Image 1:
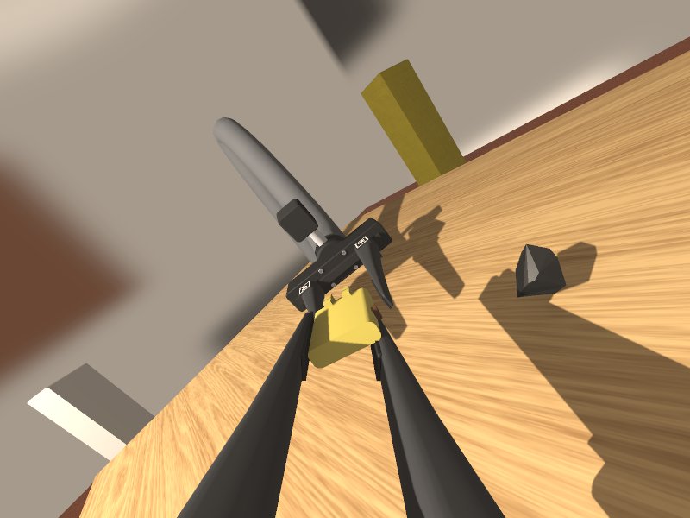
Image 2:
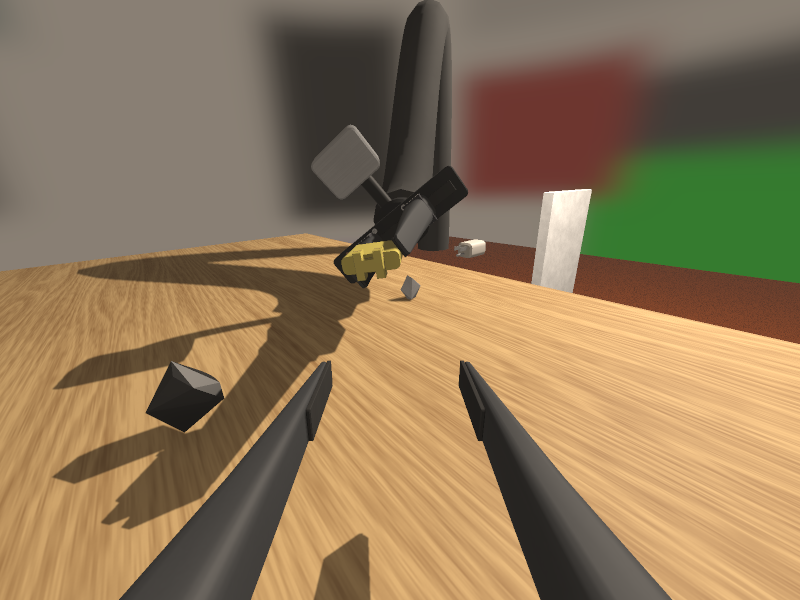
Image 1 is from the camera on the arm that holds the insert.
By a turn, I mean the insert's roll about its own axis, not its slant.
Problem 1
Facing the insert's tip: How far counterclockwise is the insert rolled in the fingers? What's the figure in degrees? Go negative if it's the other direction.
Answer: -30
